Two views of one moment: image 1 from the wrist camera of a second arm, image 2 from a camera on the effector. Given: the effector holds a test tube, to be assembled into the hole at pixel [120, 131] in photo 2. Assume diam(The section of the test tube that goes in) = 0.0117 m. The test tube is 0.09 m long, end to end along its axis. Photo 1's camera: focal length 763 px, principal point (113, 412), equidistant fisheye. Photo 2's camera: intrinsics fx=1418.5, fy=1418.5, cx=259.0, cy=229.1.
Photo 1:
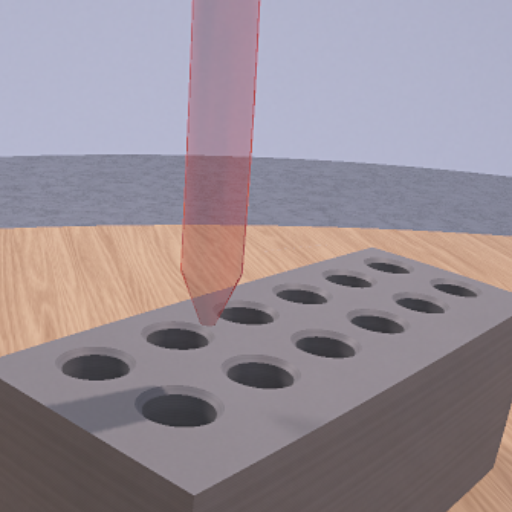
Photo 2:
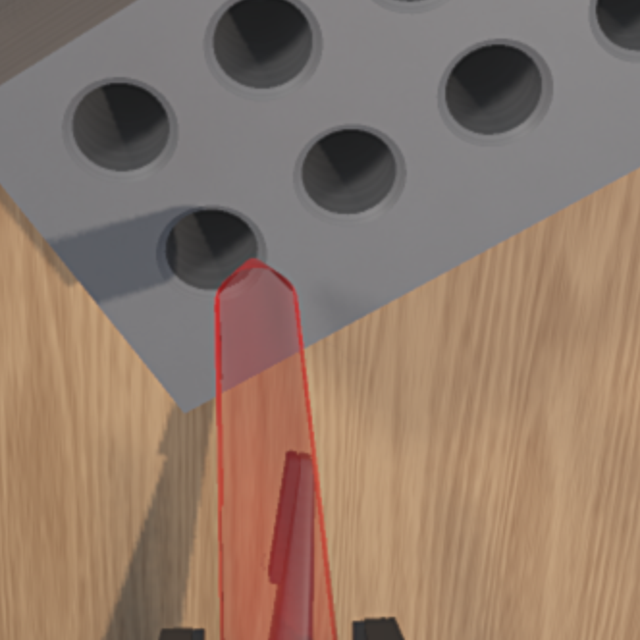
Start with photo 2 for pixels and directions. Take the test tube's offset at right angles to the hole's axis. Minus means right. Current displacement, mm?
-20 mm
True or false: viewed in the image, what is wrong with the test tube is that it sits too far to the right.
True
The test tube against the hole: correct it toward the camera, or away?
toward the camera
